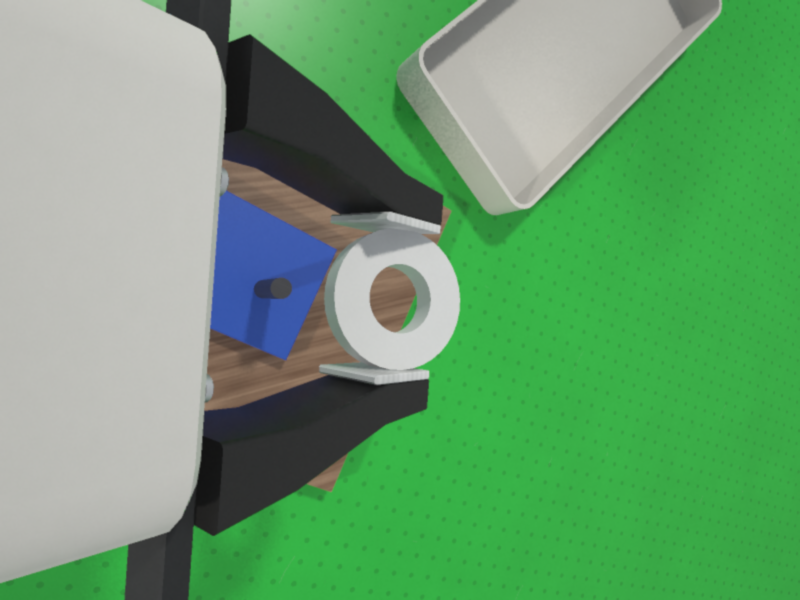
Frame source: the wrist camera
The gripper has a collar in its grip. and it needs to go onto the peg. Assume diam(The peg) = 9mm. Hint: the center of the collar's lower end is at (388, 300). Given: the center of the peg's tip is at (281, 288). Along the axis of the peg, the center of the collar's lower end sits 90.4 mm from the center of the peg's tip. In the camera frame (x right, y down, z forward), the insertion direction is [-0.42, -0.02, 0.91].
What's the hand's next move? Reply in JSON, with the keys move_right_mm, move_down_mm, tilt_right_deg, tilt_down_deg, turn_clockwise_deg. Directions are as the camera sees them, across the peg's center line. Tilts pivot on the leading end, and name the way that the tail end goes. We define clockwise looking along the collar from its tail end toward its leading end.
{"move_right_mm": -9.3, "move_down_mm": -4.2, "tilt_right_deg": -4, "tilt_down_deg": 4, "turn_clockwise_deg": 0}
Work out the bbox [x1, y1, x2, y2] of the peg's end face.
[270, 277, 292, 299]
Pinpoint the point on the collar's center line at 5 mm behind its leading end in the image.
(396, 299)
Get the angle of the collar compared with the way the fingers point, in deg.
66
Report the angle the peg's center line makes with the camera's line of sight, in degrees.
13
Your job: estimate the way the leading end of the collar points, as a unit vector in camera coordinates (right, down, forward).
[-0.48, 0.04, 0.88]
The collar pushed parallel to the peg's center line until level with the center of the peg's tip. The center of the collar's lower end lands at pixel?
(303, 298)
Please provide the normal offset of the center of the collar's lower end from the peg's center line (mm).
10.2
